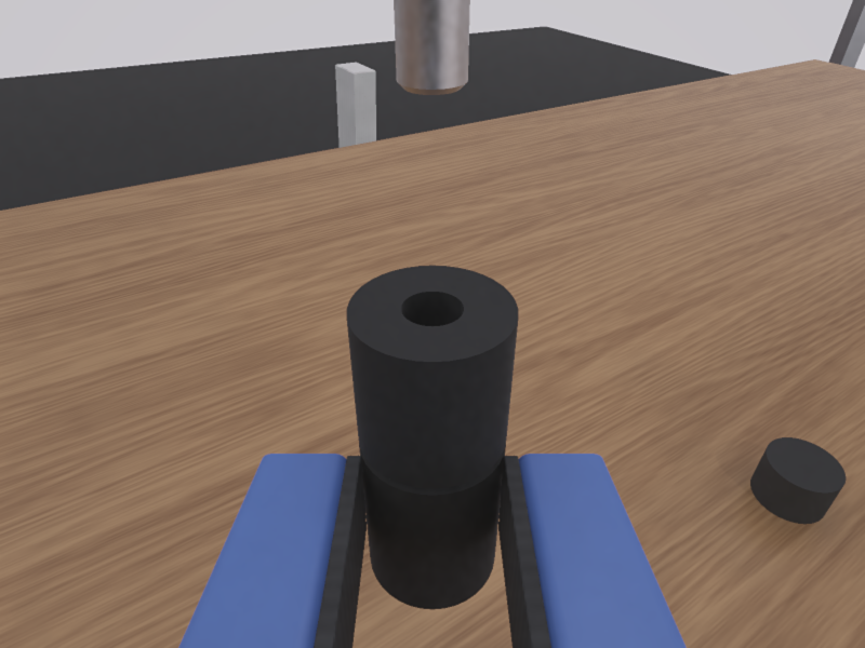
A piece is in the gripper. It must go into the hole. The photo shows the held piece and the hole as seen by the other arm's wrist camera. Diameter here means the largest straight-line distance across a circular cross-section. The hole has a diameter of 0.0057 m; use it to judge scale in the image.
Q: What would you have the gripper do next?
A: It's lined up and straight, so guide it straight in.
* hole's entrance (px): (432, 308)
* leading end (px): (432, 87)
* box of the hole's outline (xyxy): [401, 291, 463, 326]
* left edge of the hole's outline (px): (401, 308)
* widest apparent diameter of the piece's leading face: 56 px
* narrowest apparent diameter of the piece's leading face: 15 px
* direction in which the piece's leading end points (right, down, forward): [0.01, 0.82, 0.58]
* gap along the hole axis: 19.2 mm
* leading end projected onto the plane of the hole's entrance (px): (432, 307)
